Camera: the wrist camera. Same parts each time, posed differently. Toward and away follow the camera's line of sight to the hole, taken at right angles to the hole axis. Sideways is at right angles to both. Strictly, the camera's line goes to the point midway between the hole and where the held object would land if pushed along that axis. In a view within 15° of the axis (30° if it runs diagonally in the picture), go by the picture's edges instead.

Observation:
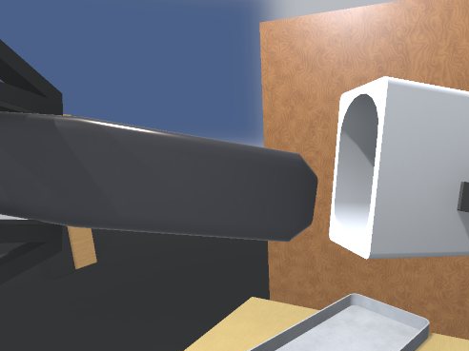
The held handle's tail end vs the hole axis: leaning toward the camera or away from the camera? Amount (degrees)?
0°
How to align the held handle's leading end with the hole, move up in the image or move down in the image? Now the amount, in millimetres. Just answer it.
5.5 mm up
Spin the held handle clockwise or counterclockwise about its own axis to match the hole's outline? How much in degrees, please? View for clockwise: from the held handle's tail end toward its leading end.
2° clockwise
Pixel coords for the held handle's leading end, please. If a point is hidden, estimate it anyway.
(311, 200)

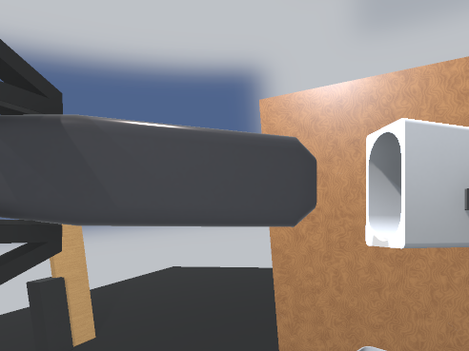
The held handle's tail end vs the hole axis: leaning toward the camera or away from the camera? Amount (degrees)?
0°
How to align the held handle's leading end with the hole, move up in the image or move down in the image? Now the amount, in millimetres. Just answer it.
0.0 mm
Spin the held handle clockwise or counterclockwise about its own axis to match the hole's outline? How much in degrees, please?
0°
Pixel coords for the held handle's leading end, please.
(313, 183)

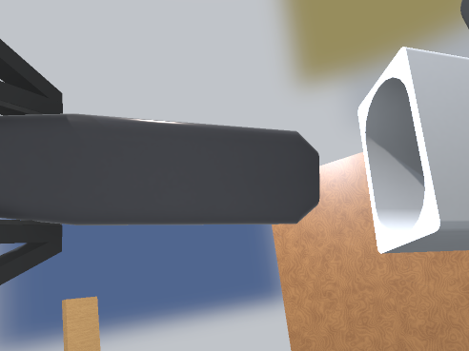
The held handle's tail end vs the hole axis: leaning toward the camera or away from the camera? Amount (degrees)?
0°
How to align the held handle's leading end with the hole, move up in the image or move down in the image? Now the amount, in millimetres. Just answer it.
4.0 mm up
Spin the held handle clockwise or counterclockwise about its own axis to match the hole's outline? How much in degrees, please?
15° counterclockwise
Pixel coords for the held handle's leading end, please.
(316, 178)

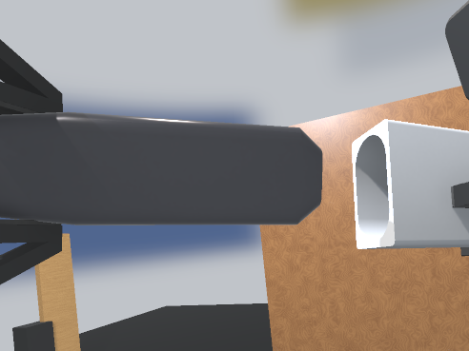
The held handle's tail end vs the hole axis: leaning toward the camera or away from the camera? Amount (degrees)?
7° away
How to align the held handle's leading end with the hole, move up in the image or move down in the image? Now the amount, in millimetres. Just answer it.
1.5 mm down
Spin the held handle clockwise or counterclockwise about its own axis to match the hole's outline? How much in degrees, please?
13° counterclockwise
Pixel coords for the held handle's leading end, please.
(319, 177)

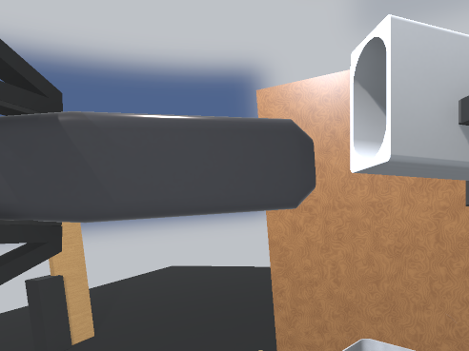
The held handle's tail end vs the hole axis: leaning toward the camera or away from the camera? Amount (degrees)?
3° toward
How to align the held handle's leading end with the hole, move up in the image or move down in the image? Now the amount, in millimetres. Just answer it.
12.7 mm up
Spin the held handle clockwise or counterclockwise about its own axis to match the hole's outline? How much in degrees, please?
2° counterclockwise
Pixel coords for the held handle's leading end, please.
(311, 164)

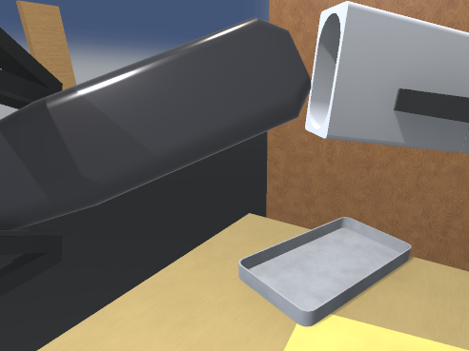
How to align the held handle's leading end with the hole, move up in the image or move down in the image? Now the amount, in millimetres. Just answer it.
1.6 mm down
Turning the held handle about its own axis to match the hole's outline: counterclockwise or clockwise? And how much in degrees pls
26° clockwise
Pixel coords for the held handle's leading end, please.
(297, 60)

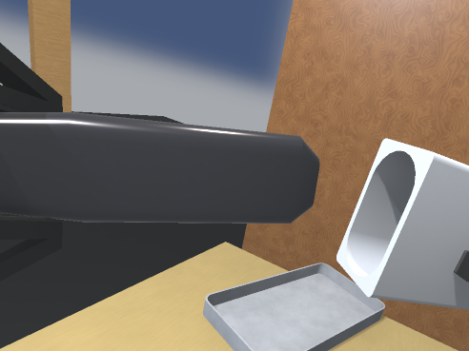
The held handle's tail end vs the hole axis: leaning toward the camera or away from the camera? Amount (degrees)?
2° away
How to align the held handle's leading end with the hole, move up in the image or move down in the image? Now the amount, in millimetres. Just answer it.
2.7 mm down
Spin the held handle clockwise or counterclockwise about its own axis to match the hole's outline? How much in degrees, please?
2° counterclockwise
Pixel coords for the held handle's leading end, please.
(313, 182)

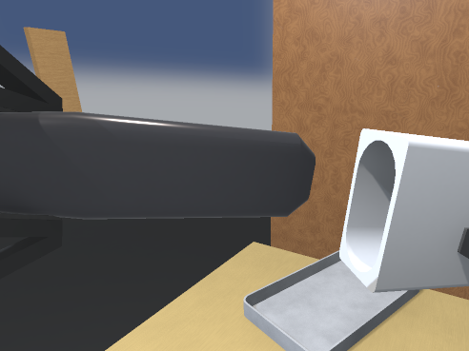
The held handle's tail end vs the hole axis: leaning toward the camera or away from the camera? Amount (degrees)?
4° toward
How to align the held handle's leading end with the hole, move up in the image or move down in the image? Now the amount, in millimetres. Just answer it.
5.2 mm down
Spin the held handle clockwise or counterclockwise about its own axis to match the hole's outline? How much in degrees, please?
7° counterclockwise
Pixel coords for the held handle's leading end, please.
(308, 177)
